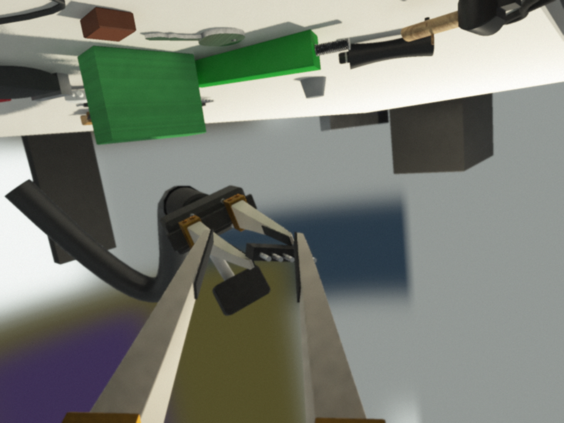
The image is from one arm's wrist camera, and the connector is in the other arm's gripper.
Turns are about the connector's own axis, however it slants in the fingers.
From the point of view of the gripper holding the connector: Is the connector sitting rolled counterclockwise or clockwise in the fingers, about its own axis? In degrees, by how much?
31° counterclockwise
